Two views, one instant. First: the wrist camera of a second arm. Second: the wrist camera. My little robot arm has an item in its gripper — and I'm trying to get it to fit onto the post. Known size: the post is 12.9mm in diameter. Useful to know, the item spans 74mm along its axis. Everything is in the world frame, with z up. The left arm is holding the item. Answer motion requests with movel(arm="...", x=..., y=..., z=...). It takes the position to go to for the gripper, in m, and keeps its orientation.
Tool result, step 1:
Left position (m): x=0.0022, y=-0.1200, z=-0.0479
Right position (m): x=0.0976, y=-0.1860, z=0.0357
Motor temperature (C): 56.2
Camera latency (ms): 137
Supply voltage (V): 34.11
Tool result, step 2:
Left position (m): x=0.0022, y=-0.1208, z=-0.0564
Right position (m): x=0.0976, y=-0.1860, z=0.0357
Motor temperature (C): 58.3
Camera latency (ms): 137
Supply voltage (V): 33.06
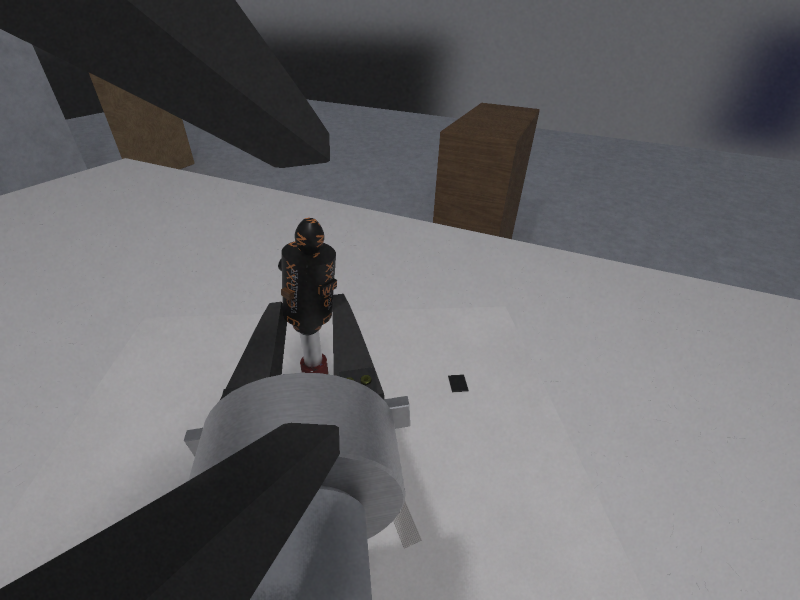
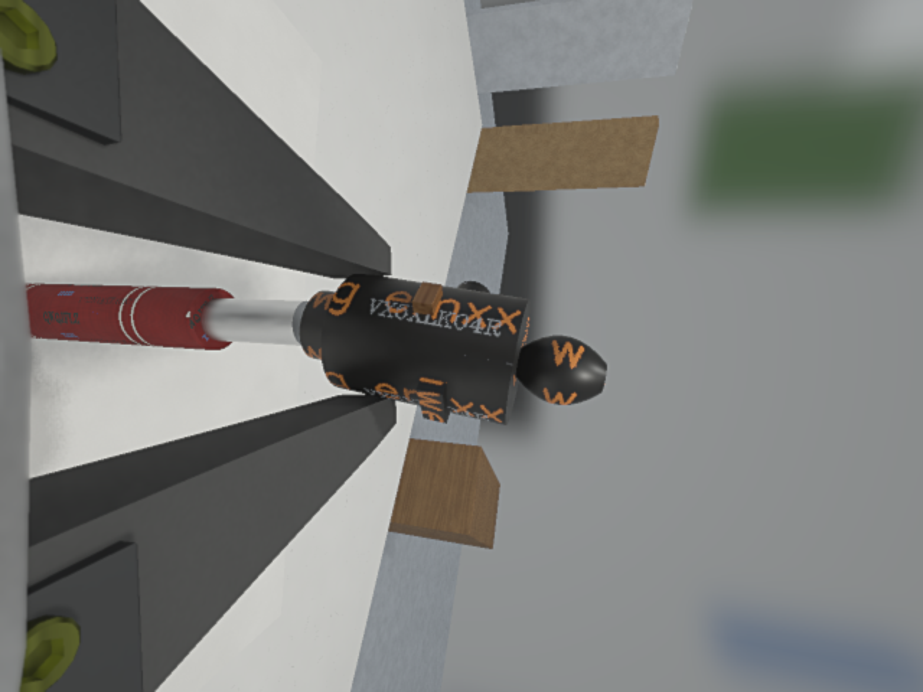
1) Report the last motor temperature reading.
58.3 C
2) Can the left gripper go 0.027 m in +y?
movel(arm="left", x=0.0022, y=-0.0938, z=-0.0564)
